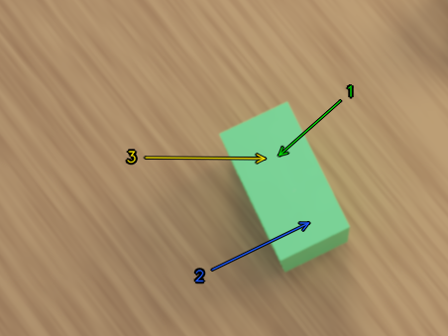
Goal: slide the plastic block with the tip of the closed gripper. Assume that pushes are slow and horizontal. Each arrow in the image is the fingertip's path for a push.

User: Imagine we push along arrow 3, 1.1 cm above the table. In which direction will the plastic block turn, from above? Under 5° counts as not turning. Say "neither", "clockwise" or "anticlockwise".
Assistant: clockwise
